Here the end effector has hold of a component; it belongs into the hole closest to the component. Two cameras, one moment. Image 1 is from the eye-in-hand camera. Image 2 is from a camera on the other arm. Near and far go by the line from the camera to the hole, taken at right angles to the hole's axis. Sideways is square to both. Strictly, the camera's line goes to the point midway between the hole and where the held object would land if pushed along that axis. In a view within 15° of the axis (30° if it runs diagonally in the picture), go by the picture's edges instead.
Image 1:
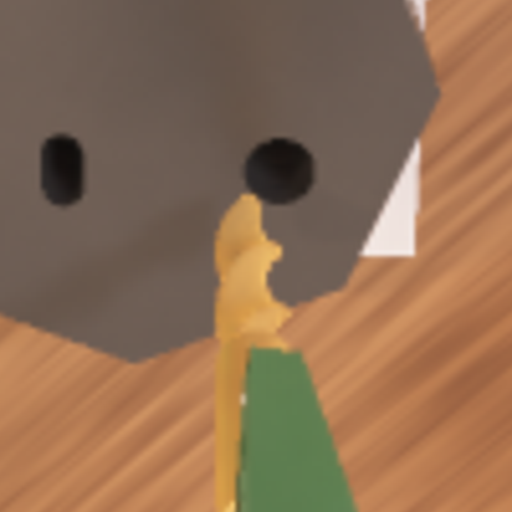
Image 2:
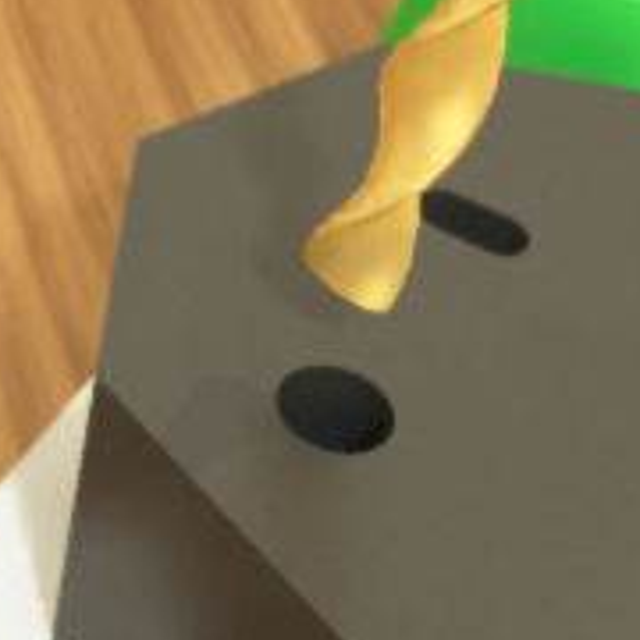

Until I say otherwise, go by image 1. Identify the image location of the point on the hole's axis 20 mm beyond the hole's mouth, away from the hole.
(284, 247)
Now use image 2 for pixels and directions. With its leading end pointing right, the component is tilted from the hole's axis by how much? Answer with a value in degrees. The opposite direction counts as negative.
-7
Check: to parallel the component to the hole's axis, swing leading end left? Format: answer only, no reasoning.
No
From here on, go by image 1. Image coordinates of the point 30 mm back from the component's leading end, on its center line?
(252, 318)
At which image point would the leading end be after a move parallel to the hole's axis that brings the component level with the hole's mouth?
(246, 191)
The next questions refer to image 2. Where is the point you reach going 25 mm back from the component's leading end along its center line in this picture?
(456, 40)
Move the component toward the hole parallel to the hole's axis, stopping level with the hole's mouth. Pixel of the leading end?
(326, 361)
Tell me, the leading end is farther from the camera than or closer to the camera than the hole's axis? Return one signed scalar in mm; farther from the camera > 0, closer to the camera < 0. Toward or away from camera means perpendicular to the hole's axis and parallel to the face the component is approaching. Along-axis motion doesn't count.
4.6
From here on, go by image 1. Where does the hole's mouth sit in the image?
(279, 171)
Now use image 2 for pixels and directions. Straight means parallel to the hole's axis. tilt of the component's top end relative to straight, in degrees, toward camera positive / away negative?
+2°
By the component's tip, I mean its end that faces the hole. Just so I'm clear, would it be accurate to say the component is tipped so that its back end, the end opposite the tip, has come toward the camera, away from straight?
Yes
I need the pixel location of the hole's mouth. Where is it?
(335, 408)
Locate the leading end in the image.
(346, 279)
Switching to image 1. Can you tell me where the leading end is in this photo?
(246, 223)
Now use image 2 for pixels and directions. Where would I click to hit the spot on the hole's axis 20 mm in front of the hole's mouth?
(384, 213)
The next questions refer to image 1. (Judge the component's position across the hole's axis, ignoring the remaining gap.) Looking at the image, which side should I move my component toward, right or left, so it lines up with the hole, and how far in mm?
Right, 4.2 mm
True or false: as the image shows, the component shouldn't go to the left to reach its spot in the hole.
True
